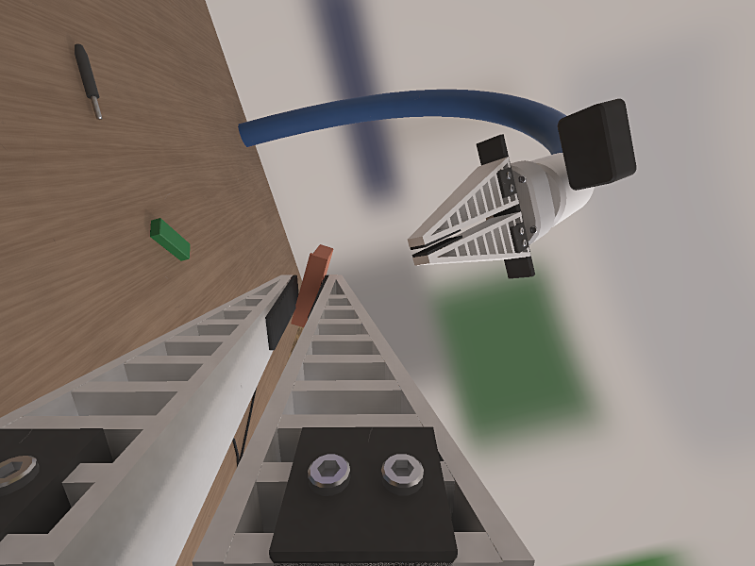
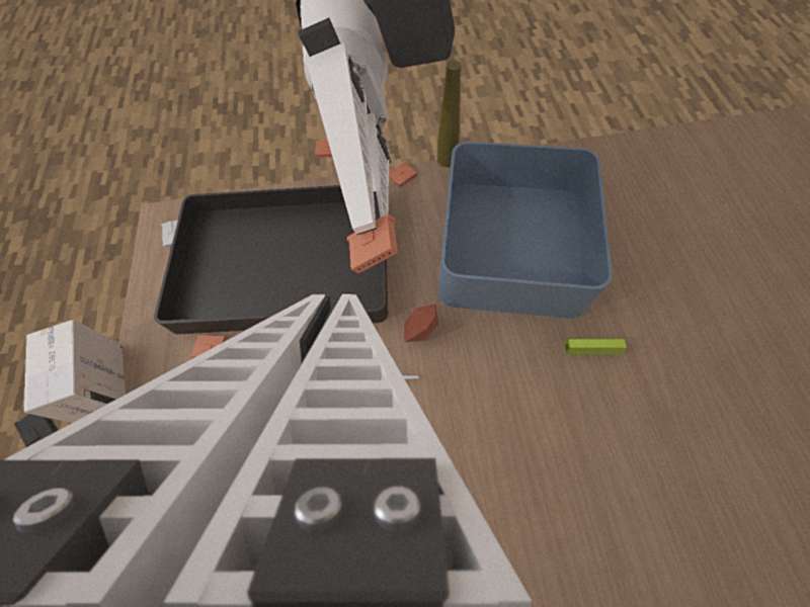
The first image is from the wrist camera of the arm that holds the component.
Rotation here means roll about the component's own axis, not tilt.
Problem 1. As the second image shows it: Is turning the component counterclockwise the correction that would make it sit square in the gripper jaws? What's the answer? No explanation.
No
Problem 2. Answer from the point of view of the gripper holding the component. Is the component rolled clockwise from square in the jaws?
Yes
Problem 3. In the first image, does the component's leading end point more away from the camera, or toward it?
Away
